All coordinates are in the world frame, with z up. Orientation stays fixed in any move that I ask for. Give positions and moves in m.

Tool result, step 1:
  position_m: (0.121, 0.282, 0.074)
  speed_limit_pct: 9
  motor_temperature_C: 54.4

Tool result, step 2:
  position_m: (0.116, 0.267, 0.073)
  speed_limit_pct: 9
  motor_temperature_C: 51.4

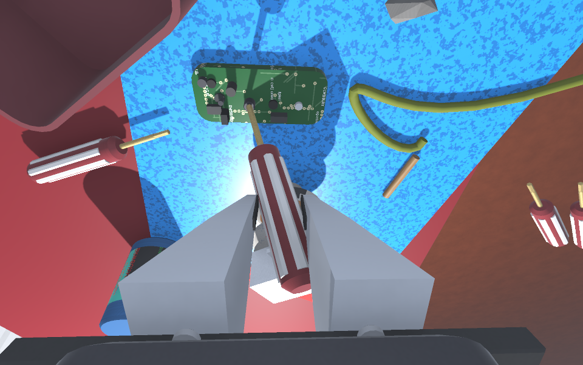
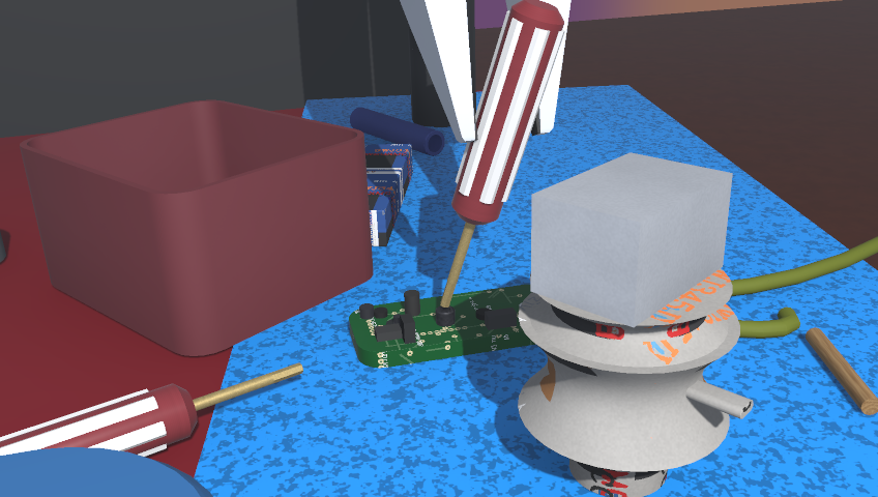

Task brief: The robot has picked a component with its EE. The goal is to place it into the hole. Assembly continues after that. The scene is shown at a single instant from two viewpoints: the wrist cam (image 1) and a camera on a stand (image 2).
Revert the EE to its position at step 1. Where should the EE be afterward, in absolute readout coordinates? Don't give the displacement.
(0.121, 0.282, 0.074)
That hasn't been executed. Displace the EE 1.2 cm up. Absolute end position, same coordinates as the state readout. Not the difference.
(0.116, 0.267, 0.085)
